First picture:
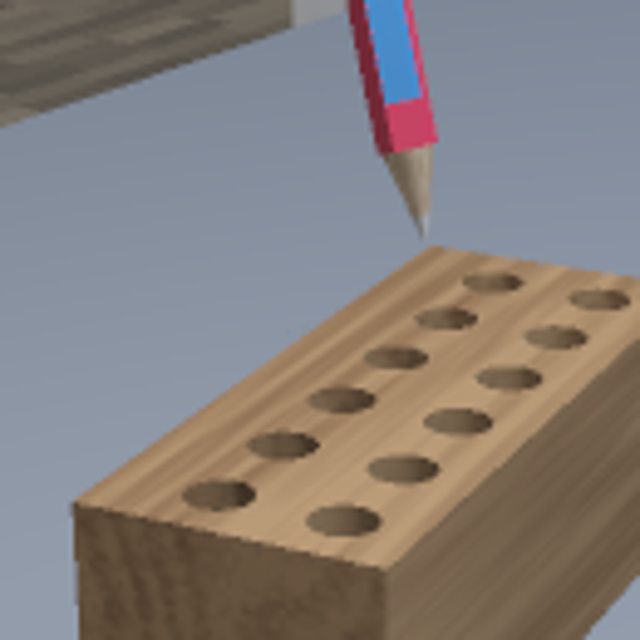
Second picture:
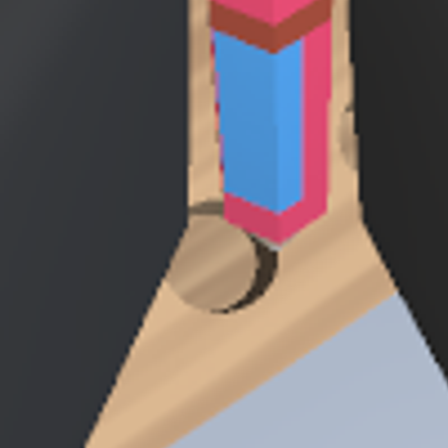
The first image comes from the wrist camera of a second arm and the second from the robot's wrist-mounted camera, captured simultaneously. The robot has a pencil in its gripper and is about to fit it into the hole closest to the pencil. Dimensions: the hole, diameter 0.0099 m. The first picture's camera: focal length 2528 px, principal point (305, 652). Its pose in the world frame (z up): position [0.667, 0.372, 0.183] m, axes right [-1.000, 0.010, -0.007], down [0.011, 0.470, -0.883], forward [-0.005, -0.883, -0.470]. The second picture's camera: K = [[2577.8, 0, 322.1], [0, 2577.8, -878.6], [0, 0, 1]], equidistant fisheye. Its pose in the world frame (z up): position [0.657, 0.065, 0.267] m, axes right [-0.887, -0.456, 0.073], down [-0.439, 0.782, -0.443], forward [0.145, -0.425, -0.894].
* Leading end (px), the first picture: (425, 237)
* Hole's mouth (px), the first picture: (403, 469)
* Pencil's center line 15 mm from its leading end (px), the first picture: (402, 122)
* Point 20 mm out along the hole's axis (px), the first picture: (405, 330)
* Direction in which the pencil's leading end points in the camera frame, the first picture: [0.21, 0.95, 0.23]
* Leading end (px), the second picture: (275, 246)
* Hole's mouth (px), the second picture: (219, 256)
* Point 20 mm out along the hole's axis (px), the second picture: (228, 251)
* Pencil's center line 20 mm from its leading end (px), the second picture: (272, 146)
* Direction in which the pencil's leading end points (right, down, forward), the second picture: [-0.01, 0.70, 0.71]
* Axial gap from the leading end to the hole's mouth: 32.2 mm
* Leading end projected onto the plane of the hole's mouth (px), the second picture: (254, 255)
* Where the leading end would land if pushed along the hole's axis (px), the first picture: (421, 464)
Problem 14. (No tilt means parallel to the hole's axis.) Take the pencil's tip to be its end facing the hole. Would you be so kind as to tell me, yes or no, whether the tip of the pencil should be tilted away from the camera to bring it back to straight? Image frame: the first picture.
Yes
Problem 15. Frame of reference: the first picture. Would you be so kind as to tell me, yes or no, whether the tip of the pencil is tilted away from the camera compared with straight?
No
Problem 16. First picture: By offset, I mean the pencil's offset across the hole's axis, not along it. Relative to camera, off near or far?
Far
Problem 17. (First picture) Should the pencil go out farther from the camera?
No
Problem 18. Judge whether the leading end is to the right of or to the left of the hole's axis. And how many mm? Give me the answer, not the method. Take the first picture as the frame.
2.5 mm right
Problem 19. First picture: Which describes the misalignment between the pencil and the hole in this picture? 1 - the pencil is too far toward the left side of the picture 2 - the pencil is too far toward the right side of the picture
2
